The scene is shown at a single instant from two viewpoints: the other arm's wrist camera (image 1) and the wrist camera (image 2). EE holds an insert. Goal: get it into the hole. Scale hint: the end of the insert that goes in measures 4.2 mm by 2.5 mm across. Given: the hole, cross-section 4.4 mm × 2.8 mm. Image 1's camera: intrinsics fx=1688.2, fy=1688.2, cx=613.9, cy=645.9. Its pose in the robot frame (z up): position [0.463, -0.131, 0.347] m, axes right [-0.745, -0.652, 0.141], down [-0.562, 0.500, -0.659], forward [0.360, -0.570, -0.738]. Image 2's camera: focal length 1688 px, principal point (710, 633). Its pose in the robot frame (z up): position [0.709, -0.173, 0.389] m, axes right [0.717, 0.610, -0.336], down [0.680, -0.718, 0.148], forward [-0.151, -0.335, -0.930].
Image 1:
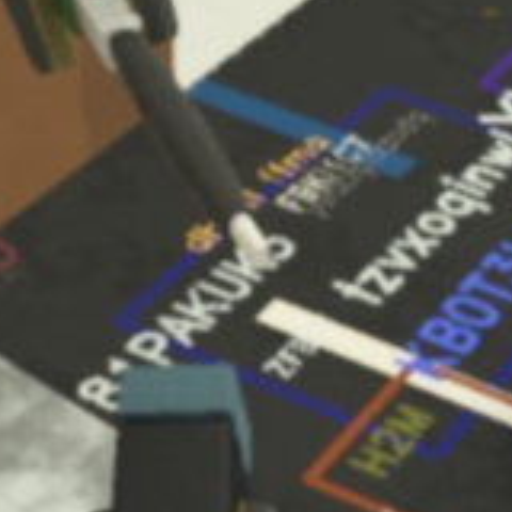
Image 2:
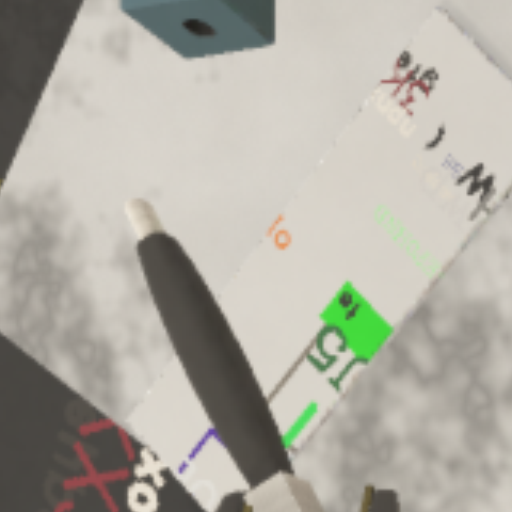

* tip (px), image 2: (138, 206)
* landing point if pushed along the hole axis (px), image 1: (256, 396)
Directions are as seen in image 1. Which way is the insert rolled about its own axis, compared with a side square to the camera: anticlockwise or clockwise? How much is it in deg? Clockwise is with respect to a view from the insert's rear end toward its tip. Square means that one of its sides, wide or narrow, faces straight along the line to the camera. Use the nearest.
Can't tell exactly from this view: probably between 8 degrees clockwise and 27 degrees anticlockwise. I'd look again from closer, or from another side.
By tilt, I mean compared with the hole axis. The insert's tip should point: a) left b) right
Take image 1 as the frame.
a
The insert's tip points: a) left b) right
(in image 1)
b
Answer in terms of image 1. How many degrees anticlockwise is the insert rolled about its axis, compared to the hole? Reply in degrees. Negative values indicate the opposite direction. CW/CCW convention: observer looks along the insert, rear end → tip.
1
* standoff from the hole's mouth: 21 mm
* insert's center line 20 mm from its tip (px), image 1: (190, 148)
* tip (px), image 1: (260, 258)
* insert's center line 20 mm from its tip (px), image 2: (206, 344)
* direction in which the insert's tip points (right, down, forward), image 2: [-0.47, -0.85, 0.23]
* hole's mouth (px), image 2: (199, 28)
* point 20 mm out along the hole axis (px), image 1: (194, 267)
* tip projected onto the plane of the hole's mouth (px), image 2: (137, 37)
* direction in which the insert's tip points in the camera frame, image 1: [0.52, 0.78, -0.35]
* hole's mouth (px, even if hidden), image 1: (187, 400)
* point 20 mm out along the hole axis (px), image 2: (200, 191)
